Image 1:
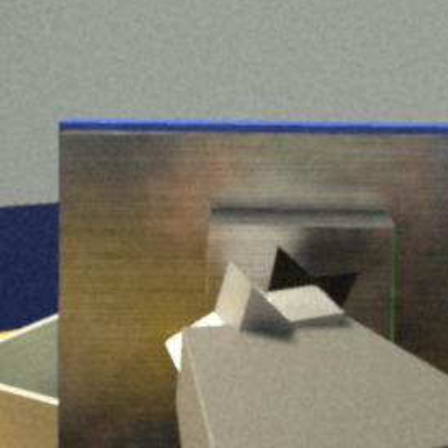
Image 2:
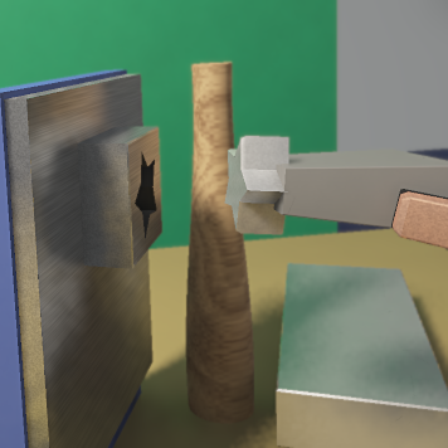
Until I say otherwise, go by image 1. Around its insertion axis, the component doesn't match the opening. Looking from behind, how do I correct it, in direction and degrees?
Counter-clockwise by 3.6°
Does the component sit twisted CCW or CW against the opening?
It sits twisted 3.6° CW.
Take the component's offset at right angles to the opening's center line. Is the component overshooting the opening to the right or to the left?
left
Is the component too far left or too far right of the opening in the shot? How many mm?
Left, 9 mm
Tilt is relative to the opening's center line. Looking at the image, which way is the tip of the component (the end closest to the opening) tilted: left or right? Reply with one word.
left
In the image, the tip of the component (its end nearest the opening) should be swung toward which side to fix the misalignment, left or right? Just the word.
right
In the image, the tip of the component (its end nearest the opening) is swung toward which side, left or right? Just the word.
left
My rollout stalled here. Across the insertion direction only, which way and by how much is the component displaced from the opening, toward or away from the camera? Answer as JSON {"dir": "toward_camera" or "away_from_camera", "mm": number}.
{"dir": "toward_camera", "mm": 5}
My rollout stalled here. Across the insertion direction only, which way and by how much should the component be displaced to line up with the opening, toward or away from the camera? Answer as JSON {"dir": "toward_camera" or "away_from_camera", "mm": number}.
{"dir": "away_from_camera", "mm": 5}
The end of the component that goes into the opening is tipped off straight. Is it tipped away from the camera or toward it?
toward
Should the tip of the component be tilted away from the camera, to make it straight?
Yes
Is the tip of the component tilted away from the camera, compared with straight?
No
